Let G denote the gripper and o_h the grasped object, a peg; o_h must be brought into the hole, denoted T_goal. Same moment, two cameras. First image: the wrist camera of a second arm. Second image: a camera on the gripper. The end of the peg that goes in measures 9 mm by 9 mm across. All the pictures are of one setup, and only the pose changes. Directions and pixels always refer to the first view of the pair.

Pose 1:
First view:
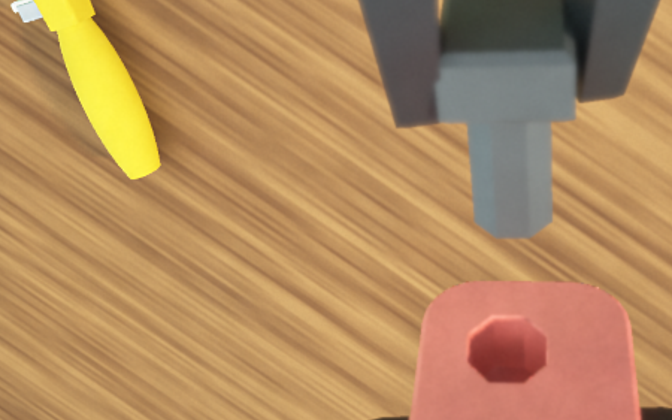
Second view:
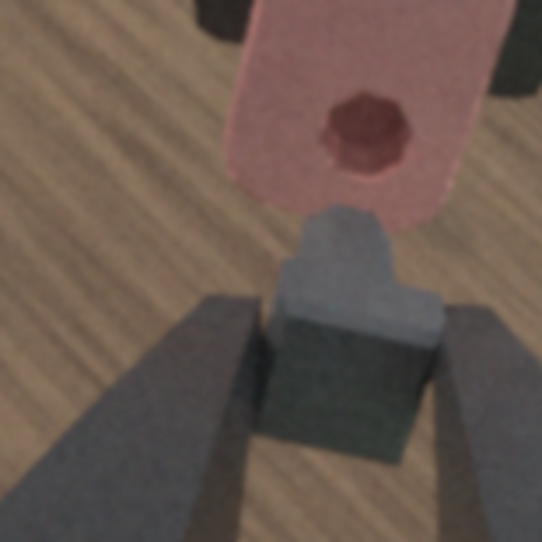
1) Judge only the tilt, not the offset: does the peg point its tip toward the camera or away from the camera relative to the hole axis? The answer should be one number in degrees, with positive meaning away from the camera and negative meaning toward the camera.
0
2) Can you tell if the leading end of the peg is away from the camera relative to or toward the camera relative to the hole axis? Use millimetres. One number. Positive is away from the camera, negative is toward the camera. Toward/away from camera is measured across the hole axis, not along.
5.2
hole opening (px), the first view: [507, 348]
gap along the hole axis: 18.2 mm

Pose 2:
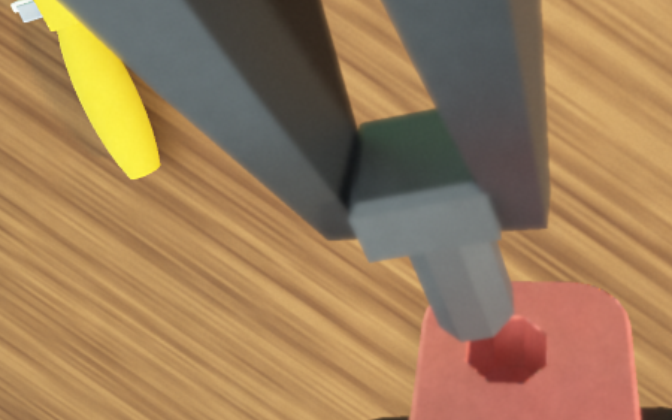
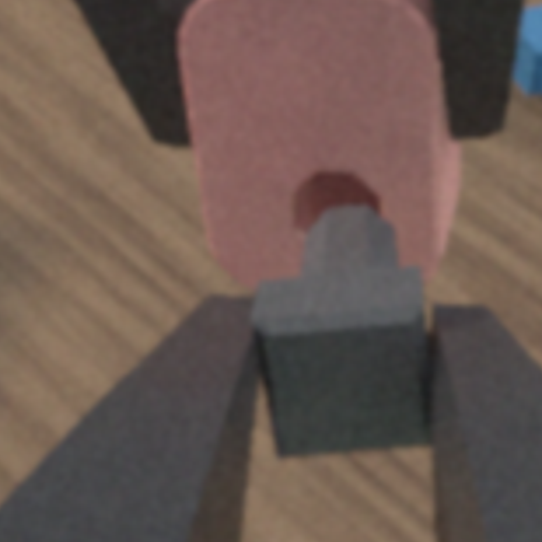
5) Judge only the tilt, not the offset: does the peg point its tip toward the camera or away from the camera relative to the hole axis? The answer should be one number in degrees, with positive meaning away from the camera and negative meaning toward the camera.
4
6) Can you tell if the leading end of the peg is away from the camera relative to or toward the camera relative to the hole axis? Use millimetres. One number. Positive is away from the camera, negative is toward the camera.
-0.8
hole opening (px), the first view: [507, 348]
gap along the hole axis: 8.6 mm

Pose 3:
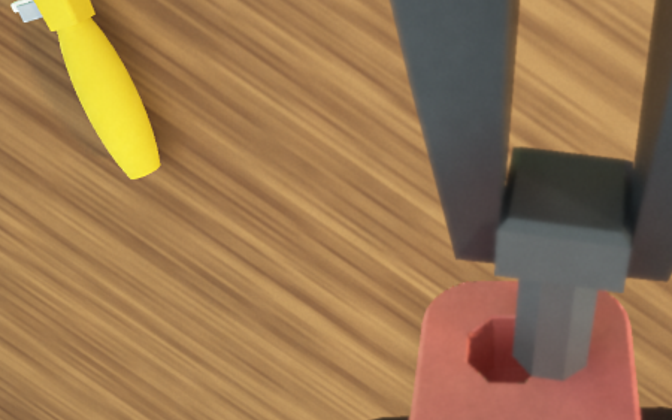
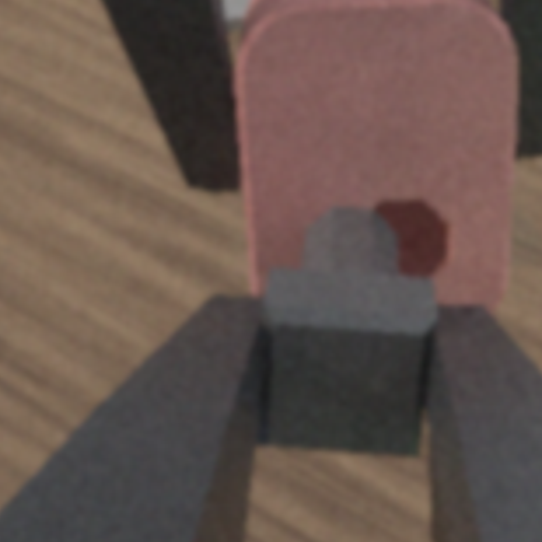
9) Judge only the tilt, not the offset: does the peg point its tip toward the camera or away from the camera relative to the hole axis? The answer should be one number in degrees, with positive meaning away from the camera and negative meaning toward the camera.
-1
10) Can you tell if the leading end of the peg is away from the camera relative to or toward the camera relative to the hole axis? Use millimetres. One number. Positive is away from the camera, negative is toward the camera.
-0.3
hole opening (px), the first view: [507, 348]
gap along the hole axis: 0.5 mm

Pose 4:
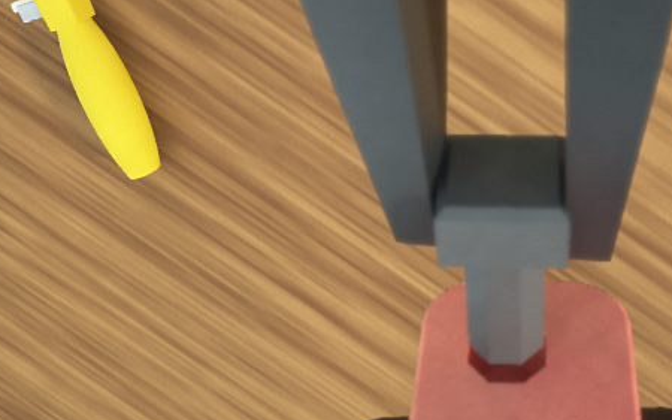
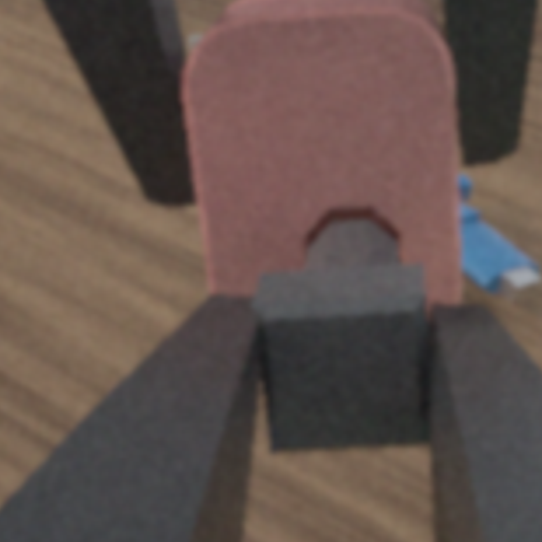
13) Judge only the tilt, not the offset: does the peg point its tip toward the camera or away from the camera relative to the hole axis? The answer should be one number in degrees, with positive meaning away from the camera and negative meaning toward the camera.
0
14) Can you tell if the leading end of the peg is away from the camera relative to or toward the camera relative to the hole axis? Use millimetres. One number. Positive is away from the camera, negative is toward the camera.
0.0
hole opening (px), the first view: [507, 348]
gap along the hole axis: 2.9 mm

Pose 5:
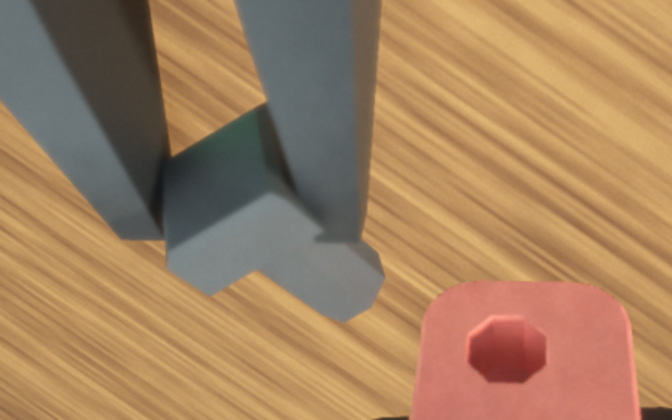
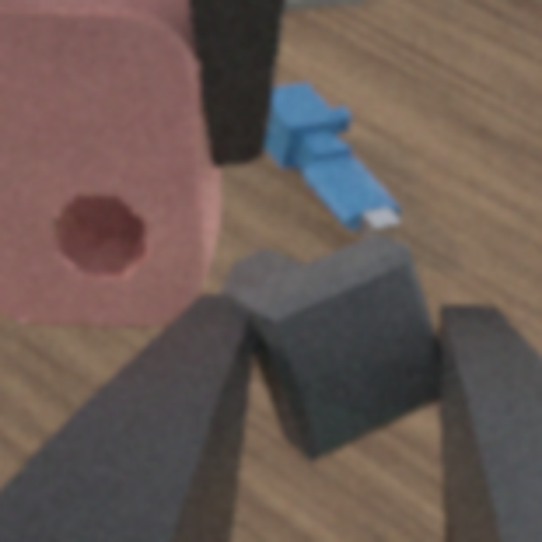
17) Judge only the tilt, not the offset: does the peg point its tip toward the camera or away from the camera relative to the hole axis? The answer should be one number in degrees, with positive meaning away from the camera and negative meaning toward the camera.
13
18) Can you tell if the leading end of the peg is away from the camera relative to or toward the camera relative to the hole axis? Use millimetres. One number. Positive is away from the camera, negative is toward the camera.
3.8
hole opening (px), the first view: [507, 348]
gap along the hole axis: 10.4 mm
